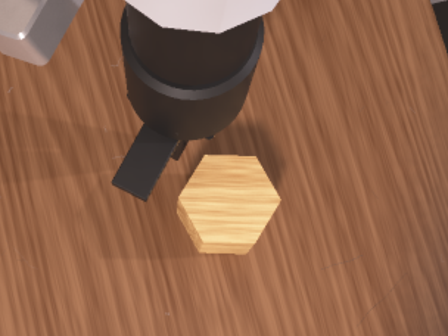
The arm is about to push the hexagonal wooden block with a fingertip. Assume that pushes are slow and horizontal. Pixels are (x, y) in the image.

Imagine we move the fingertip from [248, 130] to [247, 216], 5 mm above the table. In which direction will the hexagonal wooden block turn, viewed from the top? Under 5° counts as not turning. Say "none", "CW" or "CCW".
CW
